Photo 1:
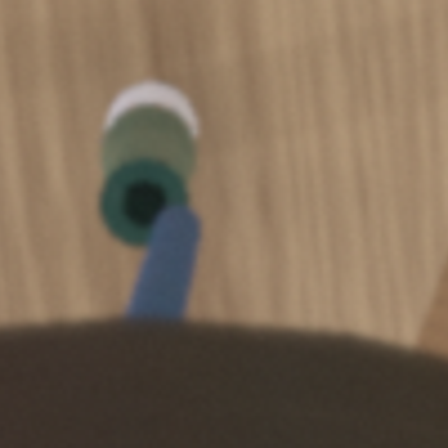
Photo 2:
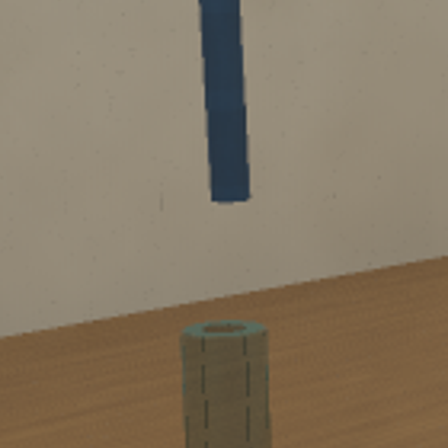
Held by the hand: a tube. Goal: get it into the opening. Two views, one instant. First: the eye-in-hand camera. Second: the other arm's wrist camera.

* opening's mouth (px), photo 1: (144, 203)
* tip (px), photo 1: (179, 228)
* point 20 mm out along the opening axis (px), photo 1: (142, 228)
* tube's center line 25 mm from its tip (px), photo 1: (169, 264)
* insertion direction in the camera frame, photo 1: [0.02, -0.17, 0.99]
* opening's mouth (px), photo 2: (223, 328)
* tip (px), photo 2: (230, 199)
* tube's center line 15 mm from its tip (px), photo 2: (225, 100)
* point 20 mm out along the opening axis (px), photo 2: (218, 196)
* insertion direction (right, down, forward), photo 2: [0.02, 0.98, 0.17]
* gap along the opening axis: 19 mm
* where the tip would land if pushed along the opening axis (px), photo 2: (235, 322)
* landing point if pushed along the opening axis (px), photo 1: (178, 204)
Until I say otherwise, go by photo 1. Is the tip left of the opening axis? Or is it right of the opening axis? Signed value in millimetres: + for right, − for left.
+5
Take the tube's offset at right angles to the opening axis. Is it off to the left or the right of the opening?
right
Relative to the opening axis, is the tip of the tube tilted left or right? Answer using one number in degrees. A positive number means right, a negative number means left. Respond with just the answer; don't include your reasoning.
+3
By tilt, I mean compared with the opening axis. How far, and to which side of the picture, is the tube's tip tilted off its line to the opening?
3° to the right
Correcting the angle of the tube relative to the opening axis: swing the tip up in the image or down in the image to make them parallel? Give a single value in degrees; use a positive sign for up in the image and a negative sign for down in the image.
0
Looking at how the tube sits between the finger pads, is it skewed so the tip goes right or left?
right
